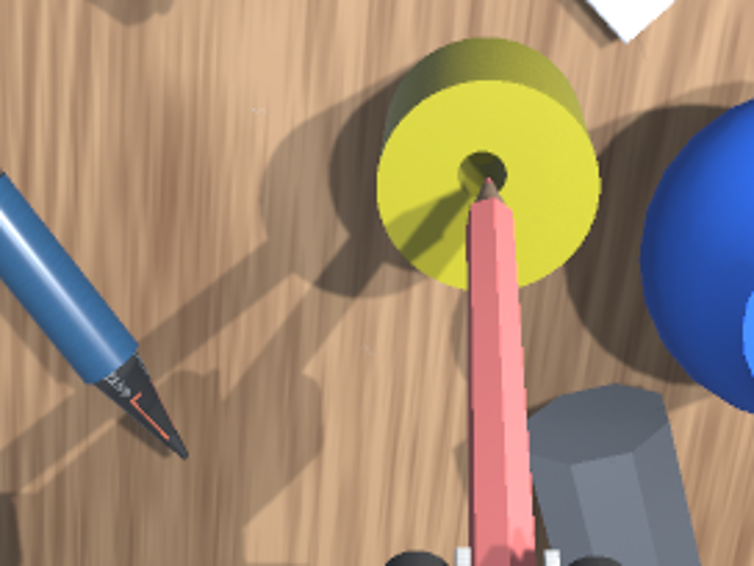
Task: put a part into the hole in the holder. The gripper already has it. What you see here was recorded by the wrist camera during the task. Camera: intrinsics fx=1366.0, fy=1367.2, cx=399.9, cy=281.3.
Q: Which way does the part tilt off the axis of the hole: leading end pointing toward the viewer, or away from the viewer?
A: toward
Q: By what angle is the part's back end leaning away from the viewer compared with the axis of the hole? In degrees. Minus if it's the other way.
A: 10
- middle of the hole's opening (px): (482, 175)
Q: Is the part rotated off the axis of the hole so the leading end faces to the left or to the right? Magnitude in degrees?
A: right, 1 deg
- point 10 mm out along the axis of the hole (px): (483, 191)
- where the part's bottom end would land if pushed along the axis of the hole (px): (487, 176)
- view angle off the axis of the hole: 18 deg
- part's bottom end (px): (488, 179)
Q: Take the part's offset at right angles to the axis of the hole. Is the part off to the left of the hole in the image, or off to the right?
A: It's off to the right.
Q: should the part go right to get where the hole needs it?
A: no
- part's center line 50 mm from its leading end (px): (493, 327)
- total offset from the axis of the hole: 1.1 mm
